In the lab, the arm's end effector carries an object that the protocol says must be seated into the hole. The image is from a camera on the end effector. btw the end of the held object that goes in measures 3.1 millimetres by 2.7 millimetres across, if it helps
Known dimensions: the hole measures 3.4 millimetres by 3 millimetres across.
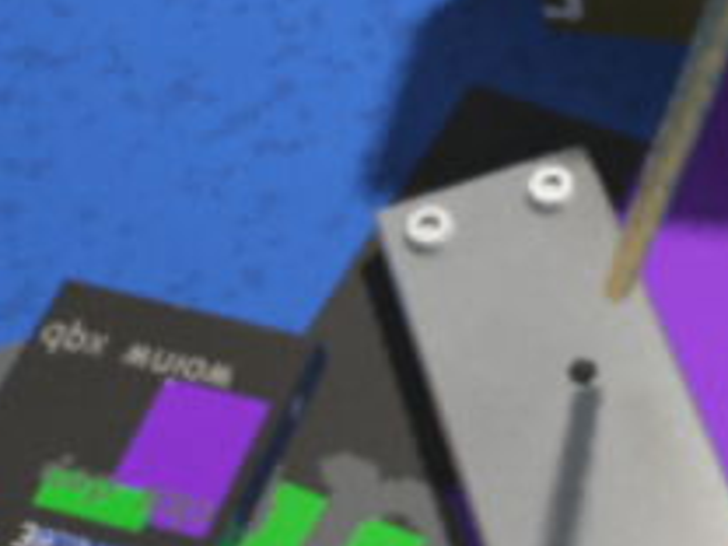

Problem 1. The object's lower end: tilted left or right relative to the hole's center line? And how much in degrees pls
12° left
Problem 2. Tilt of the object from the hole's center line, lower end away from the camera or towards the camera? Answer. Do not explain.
Away
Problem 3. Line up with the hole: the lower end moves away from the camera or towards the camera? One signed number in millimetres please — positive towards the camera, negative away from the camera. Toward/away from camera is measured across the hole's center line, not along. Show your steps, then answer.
Lower end at (615, 290), hole at (582, 371)
Gap along the axis ≈ 11.4 mm
Pushed straight in, it lands at (625, 348)
Its miss has a component of 14.9 px away from the camera
Scale that way ≈ 8.25 px/mm
Offset = 14.9 / 8.25 = 1.8 mm
So: 1.8
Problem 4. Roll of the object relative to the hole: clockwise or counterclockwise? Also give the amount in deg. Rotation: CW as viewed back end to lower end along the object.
Hard to tell from this view: probably between 36° clockwise and 4° clockwise. A closer look or another angle would help.
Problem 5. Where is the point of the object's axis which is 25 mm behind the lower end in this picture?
(658, 182)
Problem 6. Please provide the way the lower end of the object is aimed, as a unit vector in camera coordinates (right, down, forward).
[-0.23, 0.45, 0.86]
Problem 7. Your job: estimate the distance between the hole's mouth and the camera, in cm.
18.7 cm
